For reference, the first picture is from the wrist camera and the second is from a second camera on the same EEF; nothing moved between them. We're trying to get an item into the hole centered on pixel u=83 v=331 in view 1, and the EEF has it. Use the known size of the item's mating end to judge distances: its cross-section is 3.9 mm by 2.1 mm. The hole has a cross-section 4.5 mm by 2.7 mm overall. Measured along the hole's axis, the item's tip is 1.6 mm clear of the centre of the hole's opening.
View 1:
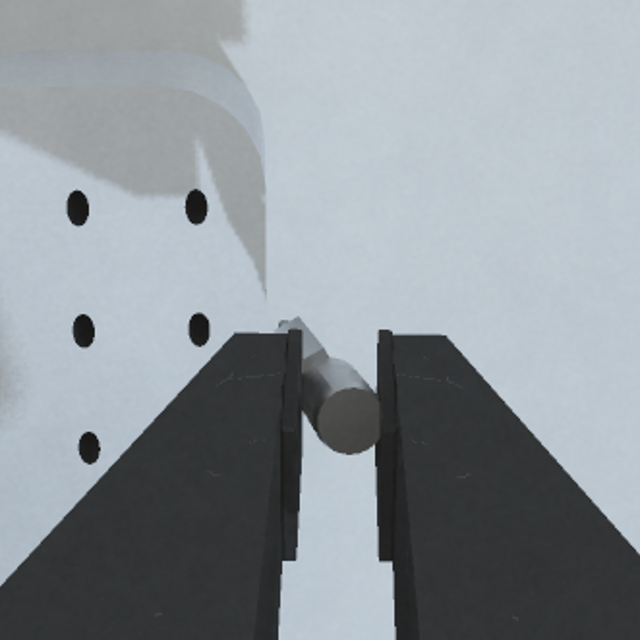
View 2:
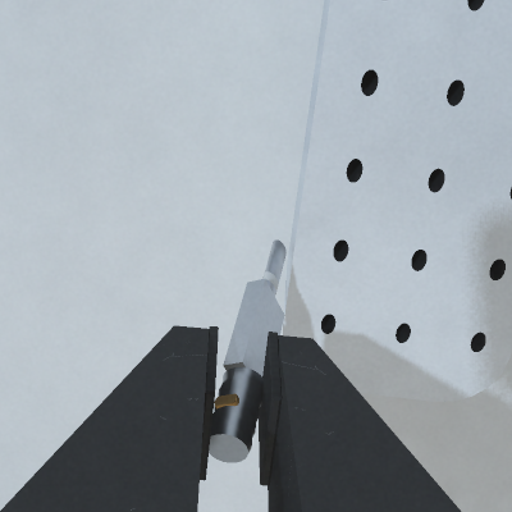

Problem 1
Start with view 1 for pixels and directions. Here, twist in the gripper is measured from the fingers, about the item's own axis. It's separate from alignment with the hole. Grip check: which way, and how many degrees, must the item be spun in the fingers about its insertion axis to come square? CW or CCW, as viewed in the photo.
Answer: CW 30.0°
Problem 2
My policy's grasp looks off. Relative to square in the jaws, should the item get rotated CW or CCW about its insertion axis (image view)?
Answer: CW
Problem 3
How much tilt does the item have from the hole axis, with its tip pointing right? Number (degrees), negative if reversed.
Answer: -4.4
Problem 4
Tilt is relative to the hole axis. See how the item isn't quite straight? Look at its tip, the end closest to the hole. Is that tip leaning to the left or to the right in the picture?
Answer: Left
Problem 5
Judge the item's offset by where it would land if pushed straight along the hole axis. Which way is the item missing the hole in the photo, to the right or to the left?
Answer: It's missing it to the right.
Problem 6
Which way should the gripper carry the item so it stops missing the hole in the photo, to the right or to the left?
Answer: It should carry it to the left.
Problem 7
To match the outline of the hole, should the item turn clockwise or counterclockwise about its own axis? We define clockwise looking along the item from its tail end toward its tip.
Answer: Clockwise
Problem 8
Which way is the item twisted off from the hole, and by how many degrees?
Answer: Counterclockwise, 28.5°
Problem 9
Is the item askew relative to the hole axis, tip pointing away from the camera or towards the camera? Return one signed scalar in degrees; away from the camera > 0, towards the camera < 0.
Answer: +12.2
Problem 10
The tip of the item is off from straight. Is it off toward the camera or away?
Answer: away
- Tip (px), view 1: x=288, y=333
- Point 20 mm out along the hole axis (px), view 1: x=62, y=399
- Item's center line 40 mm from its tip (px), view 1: x=342, y=407
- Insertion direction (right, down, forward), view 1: [-0.06, -0.29, 0.96]
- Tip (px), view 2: x=279, y=247
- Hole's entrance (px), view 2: x=419, y=260
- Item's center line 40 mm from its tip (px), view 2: x=234, y=419
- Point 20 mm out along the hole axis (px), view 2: x=430, y=321
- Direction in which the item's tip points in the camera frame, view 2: [0.19, -0.63, 0.76]
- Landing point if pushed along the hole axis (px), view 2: x=280, y=243
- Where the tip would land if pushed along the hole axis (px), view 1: x=288, y=328
